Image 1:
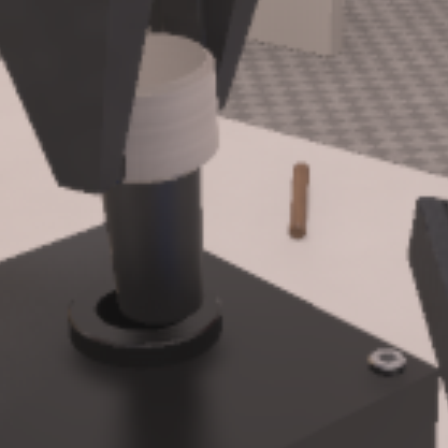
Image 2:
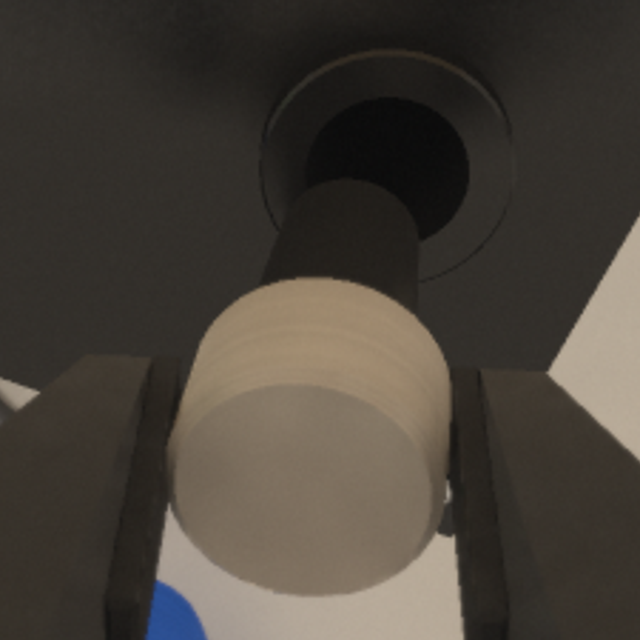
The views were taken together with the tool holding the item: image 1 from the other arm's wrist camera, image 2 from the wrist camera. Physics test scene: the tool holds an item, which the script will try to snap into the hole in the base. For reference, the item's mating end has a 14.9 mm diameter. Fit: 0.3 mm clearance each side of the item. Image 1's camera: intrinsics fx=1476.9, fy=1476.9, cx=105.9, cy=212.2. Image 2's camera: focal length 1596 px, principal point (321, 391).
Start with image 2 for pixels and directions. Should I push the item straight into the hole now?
Not yet. Tilt the item's back end 5° right, pivoting on its tip. Move the item 3.7 mm right and 5.0 mm toward the camera. Then push it straight in.
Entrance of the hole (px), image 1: (144, 306)
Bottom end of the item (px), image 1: (161, 300)
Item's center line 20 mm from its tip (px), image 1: (151, 185)
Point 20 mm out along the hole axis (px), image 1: (139, 191)
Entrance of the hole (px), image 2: (387, 175)
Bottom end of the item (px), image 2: (349, 243)
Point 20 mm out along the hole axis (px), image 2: (392, 275)
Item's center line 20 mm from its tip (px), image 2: (328, 352)
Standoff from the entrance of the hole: 4.1 mm
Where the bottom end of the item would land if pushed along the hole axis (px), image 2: (349, 223)
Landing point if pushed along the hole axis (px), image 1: (162, 323)
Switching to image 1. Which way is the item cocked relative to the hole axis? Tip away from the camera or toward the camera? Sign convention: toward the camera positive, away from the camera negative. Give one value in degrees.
-4
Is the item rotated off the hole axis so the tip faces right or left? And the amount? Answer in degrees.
2° right
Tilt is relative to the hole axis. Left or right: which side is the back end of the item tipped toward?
Left
